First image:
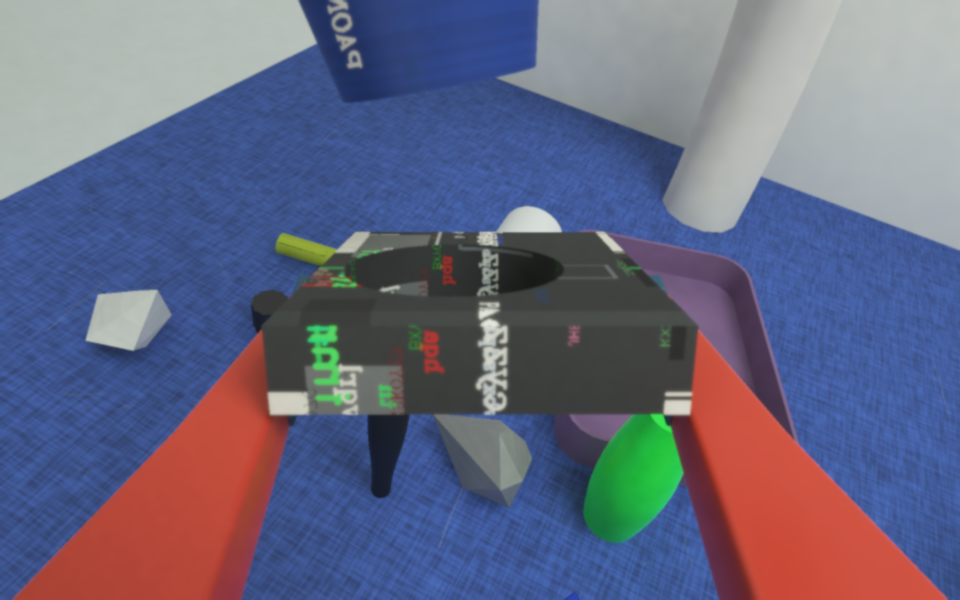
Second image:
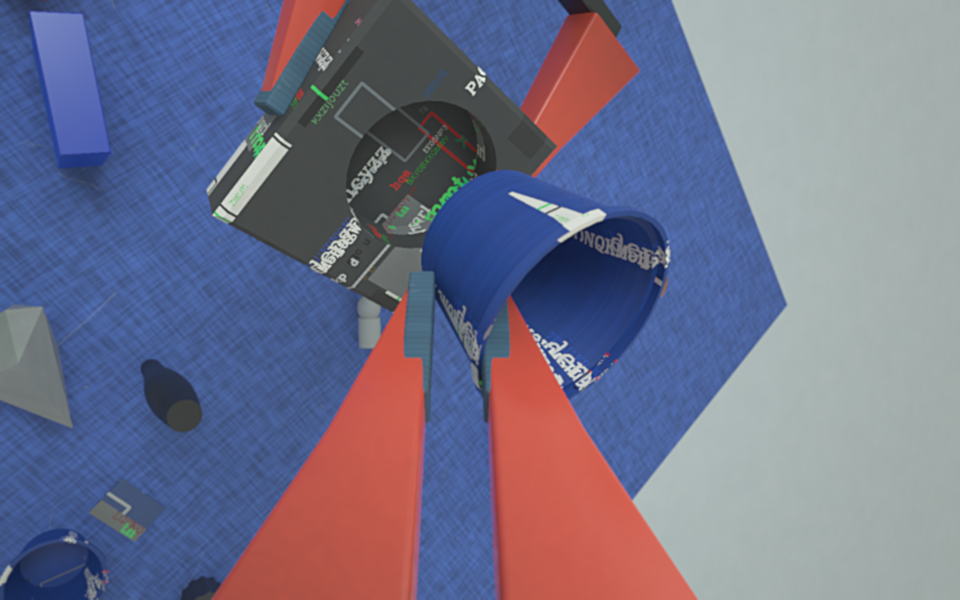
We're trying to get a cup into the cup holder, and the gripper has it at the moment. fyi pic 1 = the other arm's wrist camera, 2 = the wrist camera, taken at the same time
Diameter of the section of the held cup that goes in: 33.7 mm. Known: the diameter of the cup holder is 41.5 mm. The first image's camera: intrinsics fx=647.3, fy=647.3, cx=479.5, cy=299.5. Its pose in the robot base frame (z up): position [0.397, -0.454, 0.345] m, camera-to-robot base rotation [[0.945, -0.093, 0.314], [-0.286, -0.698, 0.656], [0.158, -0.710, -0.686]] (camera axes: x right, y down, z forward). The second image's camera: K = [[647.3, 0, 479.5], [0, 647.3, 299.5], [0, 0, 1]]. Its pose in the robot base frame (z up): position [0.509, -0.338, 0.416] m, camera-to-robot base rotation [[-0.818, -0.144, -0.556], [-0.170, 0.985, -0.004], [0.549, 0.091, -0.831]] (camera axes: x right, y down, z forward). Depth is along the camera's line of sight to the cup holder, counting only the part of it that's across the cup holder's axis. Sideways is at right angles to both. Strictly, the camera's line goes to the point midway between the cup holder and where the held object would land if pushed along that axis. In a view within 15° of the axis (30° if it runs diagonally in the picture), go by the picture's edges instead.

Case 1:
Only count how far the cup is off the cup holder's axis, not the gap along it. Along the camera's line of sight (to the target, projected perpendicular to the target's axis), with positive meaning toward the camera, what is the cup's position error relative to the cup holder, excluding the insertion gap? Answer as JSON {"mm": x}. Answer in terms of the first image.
{"mm": 1.9}
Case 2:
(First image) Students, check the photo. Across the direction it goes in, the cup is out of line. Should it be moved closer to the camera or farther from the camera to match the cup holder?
Farther
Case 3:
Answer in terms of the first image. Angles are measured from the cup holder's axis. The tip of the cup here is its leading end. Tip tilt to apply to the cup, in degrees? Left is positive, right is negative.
+10°
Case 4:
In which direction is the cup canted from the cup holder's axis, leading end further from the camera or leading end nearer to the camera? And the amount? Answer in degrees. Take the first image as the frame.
further, 5°
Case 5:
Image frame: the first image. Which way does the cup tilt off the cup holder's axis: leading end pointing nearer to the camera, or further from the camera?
further
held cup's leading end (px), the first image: [439, 83]
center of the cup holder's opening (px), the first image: [454, 266]
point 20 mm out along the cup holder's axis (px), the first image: [453, 158]
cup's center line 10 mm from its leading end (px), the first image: [427, 21]
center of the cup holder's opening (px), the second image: [424, 179]
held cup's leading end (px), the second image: [485, 238]
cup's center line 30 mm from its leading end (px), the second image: [571, 313]
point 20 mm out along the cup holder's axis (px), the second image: [452, 214]
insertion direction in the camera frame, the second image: [-0.40, -0.56, 0.73]
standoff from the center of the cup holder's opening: 32.8 mm
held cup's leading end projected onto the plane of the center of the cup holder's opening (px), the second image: [435, 177]
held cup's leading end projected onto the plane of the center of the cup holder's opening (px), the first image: [442, 268]
